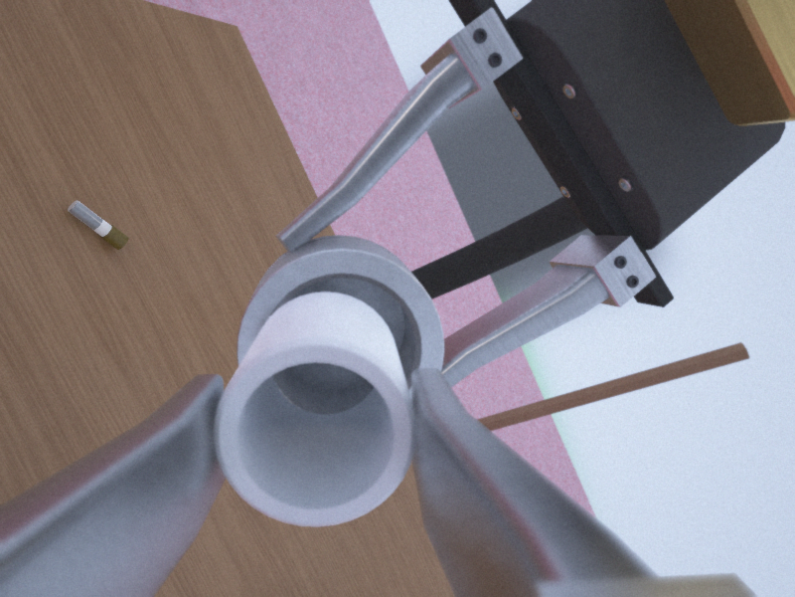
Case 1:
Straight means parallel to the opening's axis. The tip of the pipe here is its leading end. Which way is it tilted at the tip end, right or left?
right
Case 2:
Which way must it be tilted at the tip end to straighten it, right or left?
left
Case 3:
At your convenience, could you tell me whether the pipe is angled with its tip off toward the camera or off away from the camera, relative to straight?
Away
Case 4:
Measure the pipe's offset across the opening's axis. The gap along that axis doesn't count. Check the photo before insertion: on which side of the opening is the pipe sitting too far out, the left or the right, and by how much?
The left, 4.6 mm
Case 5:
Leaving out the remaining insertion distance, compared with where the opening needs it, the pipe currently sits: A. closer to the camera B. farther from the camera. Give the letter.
B
